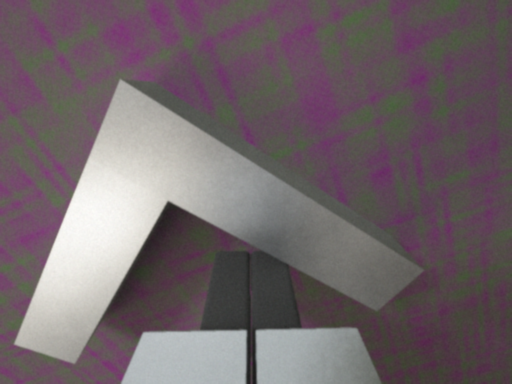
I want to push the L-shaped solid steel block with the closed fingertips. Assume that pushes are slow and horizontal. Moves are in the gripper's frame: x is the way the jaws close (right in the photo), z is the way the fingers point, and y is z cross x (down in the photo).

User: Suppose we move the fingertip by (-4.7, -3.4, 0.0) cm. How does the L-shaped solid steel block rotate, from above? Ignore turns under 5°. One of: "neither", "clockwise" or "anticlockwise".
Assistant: neither

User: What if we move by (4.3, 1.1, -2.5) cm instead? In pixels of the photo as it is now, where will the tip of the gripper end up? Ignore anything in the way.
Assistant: (392, 352)

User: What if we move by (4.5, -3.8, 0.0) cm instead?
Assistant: (386, 176)

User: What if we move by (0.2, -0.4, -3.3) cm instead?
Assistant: (260, 348)

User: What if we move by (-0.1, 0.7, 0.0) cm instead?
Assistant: (248, 284)
